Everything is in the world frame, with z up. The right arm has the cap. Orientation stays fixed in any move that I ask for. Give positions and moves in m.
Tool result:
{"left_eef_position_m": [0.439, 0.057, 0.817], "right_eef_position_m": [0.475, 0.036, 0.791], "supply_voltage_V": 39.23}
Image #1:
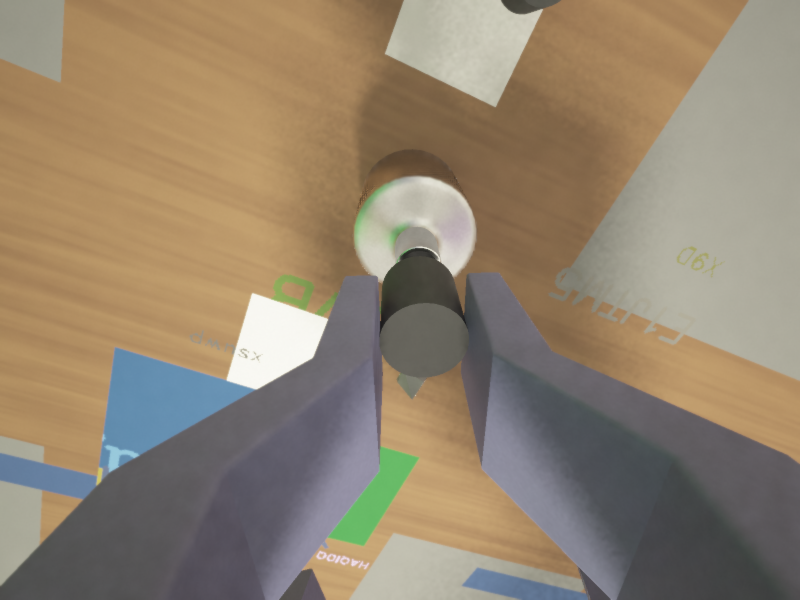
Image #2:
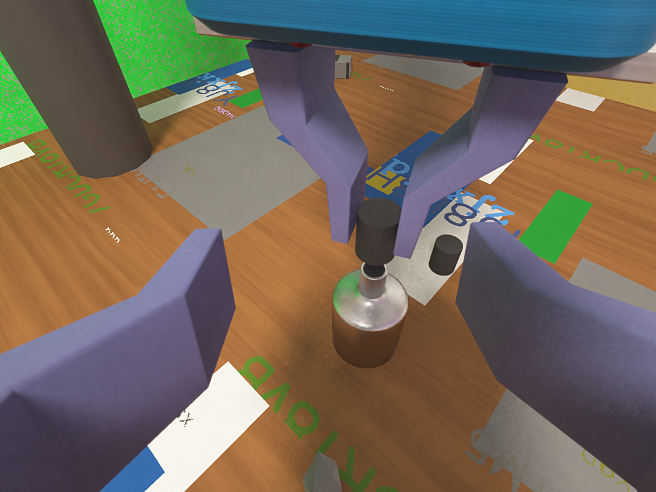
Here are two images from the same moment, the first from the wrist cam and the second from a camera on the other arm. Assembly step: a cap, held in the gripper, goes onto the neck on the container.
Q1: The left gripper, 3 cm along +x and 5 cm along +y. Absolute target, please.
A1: [0.469, 0.107, 0.817]
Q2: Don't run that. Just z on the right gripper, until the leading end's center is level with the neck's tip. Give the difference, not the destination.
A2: [0.000, 0.000, -0.011]
